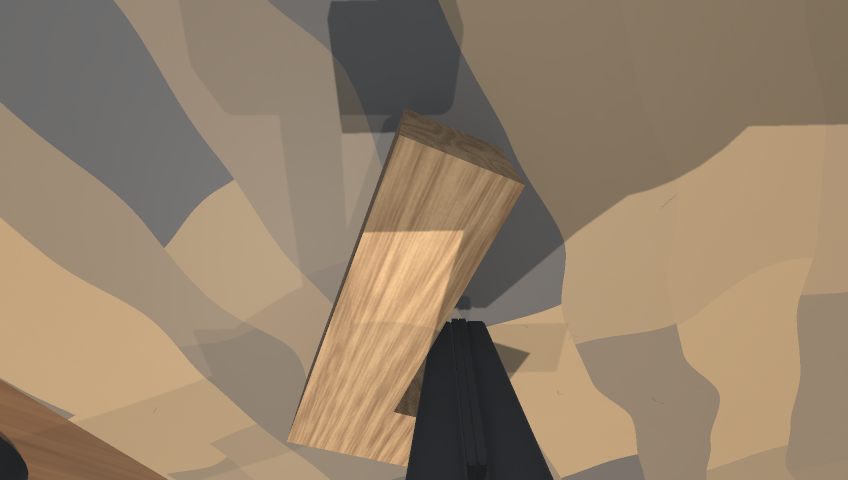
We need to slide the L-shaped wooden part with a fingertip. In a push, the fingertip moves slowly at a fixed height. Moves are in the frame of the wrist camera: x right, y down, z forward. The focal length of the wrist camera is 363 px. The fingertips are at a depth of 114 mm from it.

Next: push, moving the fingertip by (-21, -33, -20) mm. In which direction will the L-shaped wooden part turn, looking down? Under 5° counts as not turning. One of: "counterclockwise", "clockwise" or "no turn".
counterclockwise

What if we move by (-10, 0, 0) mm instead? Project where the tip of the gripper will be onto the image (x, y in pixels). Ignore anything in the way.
(424, 335)
